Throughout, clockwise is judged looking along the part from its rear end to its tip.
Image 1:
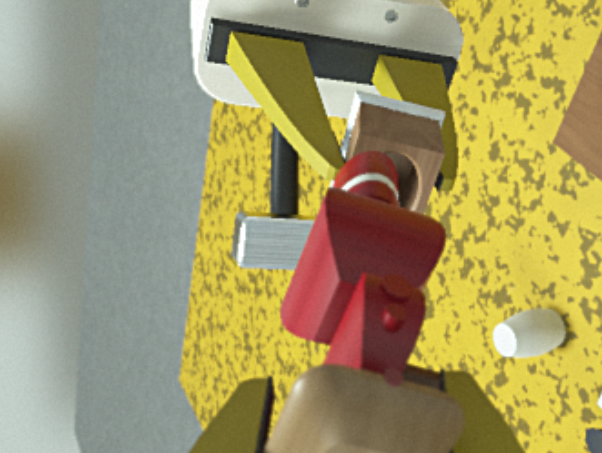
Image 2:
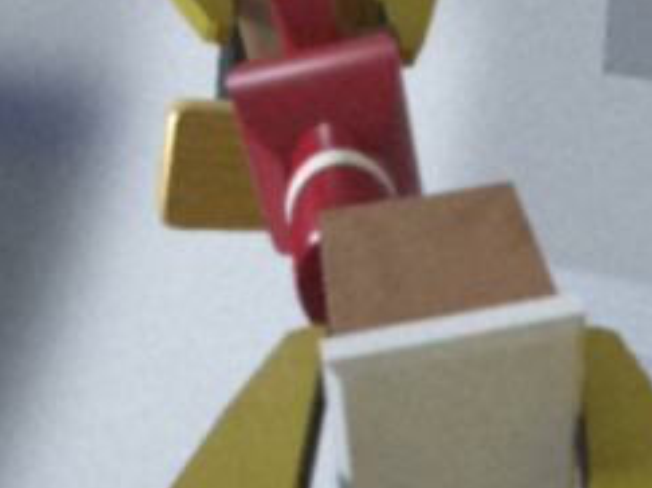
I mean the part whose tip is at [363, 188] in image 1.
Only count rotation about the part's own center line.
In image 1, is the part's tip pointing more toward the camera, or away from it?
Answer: Away
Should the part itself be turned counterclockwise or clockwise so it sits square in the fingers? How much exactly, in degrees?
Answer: Counterclockwise, 22.6°
